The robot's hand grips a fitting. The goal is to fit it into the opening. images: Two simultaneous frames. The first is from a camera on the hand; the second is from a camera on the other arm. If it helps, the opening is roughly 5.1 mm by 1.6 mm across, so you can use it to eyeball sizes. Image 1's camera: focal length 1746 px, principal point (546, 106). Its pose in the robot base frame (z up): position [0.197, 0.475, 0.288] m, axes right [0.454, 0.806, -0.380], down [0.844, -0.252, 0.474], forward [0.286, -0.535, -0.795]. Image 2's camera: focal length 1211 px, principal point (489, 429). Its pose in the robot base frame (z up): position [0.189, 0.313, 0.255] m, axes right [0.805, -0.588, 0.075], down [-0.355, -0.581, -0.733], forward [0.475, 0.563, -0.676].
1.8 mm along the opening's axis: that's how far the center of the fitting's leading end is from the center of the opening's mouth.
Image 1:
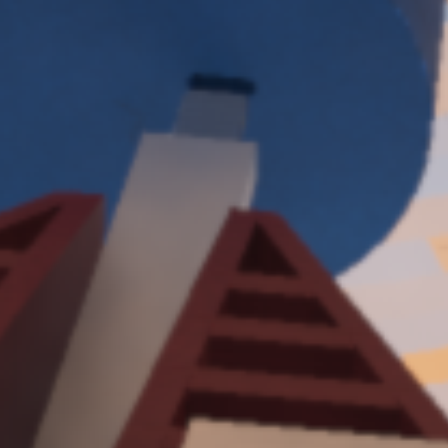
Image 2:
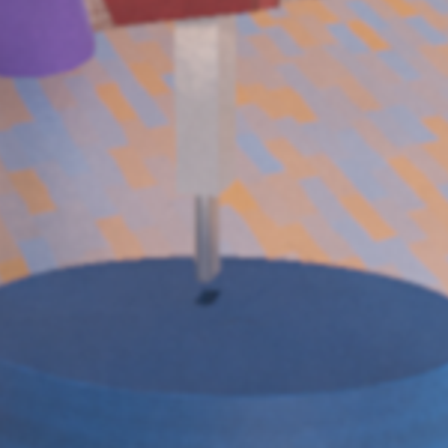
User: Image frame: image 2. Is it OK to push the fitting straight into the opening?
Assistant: Yes. It's lined up and straight, so guide it straight in.
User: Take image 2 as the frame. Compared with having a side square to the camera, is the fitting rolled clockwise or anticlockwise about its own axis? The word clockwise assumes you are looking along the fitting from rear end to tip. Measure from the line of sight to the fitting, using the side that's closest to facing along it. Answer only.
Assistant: clockwise
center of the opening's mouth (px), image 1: (221, 85)
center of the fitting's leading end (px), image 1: (217, 99)
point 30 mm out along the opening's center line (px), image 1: (138, 363)
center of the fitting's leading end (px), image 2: (207, 275)
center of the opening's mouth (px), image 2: (207, 297)
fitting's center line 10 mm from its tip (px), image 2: (207, 149)
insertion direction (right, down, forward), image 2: [-0.08, 0.93, 0.35]
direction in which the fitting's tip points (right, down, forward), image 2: [-0.08, 0.93, 0.35]
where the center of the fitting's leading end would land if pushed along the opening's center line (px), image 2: (207, 297)
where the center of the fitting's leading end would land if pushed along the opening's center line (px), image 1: (221, 85)
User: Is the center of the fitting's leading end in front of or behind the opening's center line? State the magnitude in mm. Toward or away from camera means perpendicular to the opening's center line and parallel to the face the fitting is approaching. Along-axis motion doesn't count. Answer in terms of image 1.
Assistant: 0.0 mm
